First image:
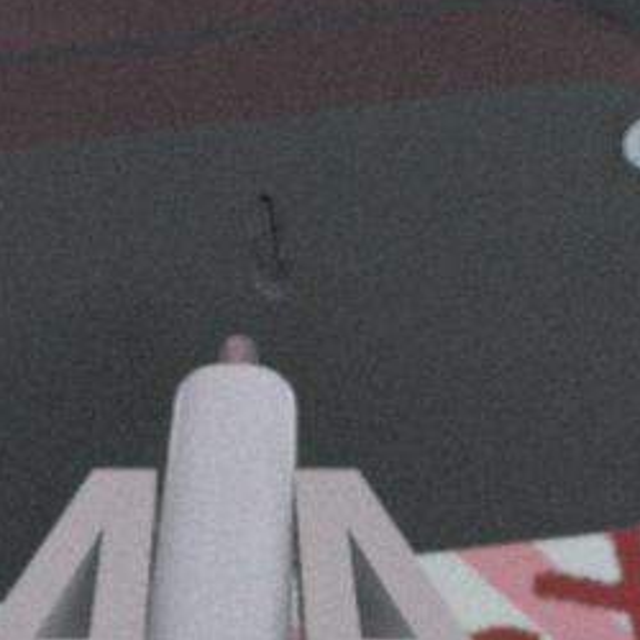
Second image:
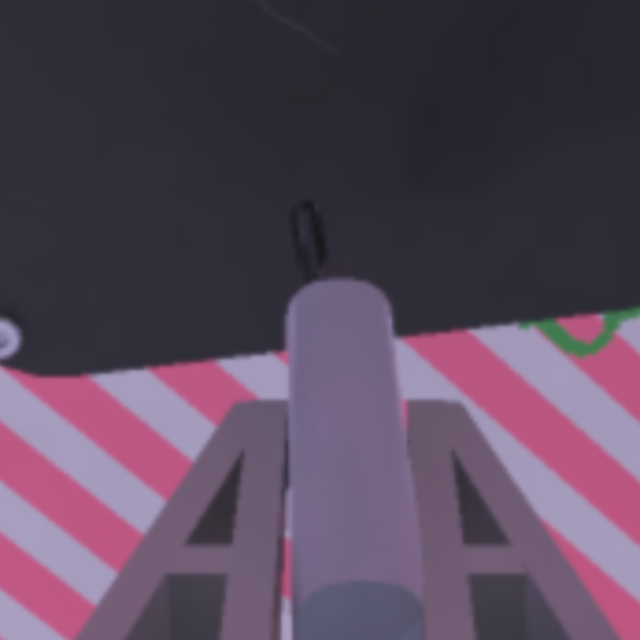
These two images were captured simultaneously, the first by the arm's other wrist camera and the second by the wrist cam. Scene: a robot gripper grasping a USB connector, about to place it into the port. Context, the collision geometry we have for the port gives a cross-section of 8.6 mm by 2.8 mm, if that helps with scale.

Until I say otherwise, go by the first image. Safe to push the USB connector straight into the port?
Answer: Not yet. Tilt the USB connector's rear end 2° to the right, pivoting on its tip. Roll it 8° anticlockwise, as seen from its rear end. Move the USB connector 2.5 mm to the right and 3.2 mm nearer to the camera. Then slide it straight in.
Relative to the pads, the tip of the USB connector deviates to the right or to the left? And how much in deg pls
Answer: 2° right
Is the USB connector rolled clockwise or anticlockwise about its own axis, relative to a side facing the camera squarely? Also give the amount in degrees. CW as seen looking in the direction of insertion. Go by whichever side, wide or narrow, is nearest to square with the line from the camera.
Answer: 3° anticlockwise
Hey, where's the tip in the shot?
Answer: (238, 388)
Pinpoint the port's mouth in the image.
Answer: (269, 246)
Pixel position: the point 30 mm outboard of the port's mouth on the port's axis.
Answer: (277, 432)
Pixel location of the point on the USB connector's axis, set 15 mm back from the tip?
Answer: (231, 501)
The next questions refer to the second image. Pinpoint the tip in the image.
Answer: (336, 302)
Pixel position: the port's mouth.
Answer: (310, 245)
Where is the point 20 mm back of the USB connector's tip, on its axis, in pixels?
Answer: (345, 431)
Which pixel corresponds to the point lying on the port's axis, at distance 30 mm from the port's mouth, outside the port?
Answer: (303, 421)
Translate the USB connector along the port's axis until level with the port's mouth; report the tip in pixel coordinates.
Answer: (336, 212)
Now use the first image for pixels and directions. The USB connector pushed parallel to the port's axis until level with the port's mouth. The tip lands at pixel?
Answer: (238, 286)
